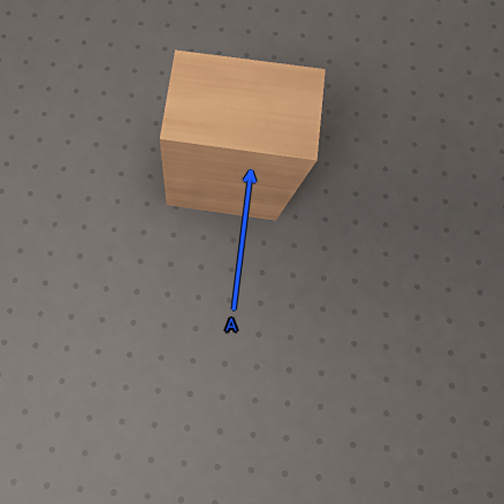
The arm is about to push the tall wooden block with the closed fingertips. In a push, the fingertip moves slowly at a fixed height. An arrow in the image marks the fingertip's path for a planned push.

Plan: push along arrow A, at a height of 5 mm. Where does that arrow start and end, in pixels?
From (233, 308) to (250, 171)

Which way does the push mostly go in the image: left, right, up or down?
up

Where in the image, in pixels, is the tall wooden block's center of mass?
(233, 148)

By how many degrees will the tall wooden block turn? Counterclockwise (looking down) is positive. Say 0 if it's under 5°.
36
